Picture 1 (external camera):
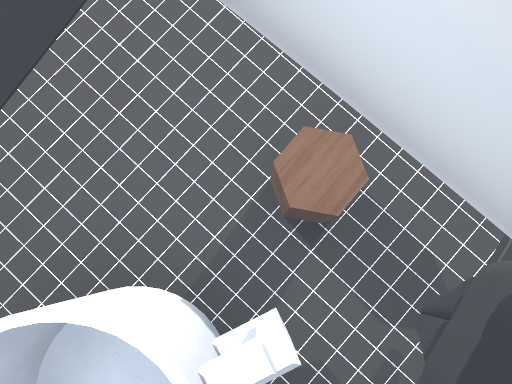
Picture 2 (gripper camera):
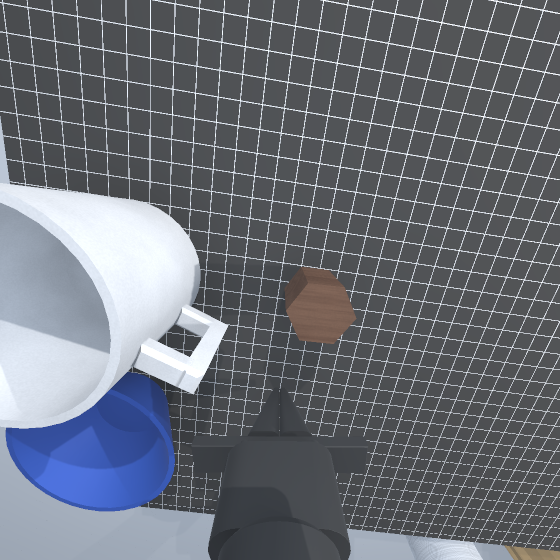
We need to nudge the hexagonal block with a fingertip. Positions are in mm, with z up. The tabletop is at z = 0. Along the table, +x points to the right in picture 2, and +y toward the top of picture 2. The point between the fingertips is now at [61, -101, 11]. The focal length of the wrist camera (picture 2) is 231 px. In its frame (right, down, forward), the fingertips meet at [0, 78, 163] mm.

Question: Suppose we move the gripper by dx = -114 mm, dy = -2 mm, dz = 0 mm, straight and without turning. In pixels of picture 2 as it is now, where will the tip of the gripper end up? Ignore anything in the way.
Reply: [119, 392]

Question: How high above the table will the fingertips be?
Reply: 11 mm

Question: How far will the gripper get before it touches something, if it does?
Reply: About 54 mm

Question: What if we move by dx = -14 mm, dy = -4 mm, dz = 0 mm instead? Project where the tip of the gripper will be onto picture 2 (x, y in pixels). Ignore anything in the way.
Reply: [260, 395]
